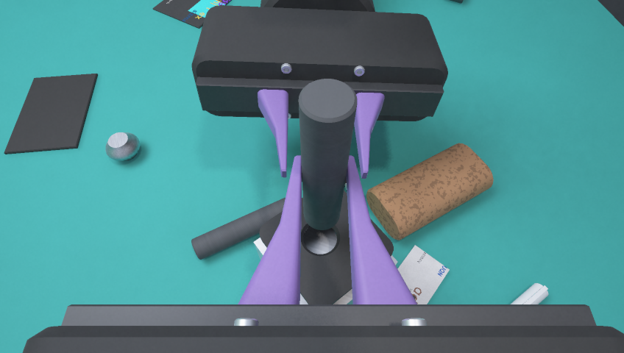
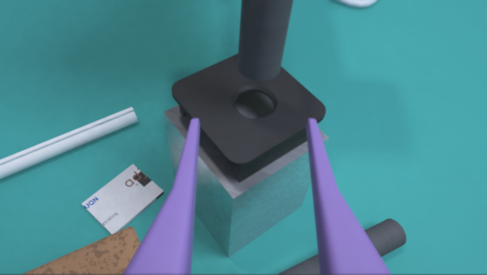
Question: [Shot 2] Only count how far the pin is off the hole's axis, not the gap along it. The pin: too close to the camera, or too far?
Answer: Too close

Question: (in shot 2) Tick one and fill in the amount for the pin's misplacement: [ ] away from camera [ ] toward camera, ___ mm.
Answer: Toward camera, 2.0 mm

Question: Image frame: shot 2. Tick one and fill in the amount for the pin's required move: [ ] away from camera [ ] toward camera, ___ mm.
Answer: Away from camera, 2.0 mm
